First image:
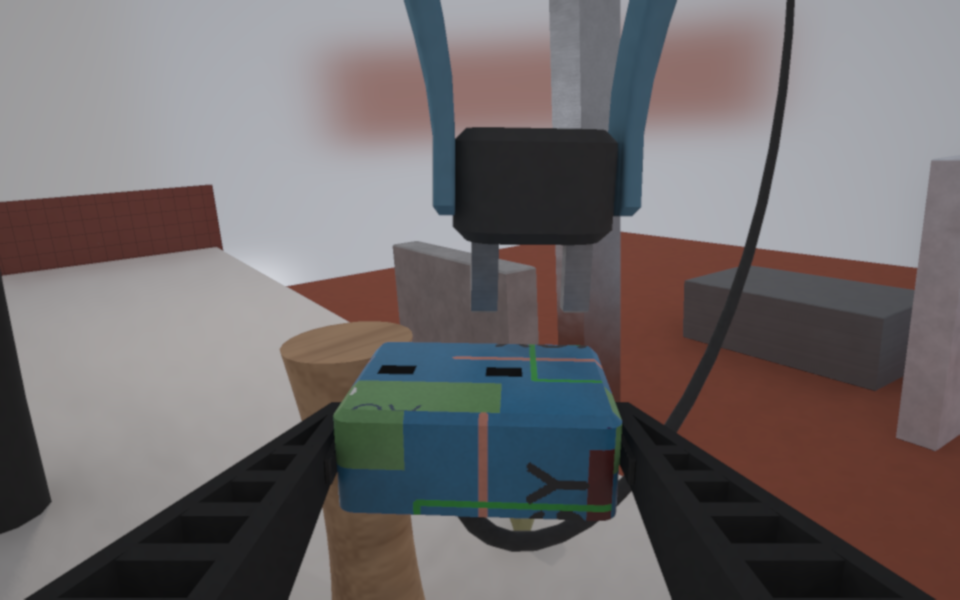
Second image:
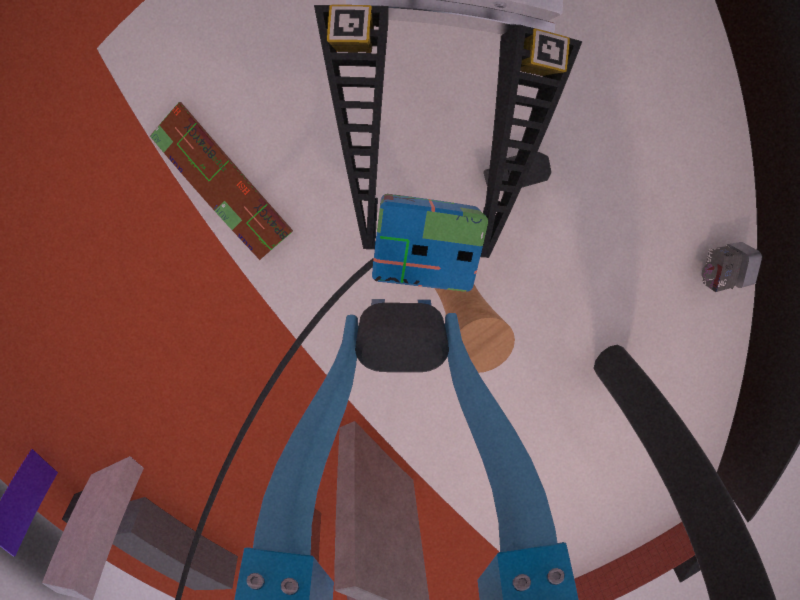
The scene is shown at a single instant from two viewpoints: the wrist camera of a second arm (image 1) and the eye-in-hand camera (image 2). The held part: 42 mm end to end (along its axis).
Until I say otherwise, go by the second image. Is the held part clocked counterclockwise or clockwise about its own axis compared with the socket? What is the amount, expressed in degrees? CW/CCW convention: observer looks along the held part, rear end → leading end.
6.8 degrees counterclockwise
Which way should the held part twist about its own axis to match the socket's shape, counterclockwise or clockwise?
clockwise
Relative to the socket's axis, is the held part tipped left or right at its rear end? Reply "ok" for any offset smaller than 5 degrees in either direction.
ok
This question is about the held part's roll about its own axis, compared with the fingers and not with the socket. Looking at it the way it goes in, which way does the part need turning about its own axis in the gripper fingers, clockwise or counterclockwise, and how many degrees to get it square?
2.1° counterclockwise
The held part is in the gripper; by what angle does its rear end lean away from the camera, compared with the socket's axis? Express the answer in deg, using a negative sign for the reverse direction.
0.5
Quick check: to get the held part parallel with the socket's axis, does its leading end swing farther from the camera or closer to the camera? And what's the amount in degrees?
0.5 degrees farther
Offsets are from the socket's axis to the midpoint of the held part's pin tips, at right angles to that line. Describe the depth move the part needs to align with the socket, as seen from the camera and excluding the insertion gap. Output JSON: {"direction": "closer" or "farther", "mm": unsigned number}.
{"direction": "closer", "mm": 19}
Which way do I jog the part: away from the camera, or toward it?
toward
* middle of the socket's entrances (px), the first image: (450, 370)
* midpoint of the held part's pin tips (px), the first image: (529, 310)
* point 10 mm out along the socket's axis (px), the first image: (449, 324)
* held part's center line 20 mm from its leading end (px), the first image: (532, 228)
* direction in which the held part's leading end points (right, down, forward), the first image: [-0.02, 0.97, 0.24]
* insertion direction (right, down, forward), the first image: [0.00, 0.97, 0.25]
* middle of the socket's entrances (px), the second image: (442, 253)
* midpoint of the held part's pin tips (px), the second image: (401, 302)
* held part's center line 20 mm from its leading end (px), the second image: (401, 324)
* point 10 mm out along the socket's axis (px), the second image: (445, 261)
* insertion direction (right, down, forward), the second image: [-0.02, -0.47, 0.88]
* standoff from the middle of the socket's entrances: 6 mm
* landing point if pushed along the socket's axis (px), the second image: (400, 297)
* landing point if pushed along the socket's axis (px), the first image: (528, 333)
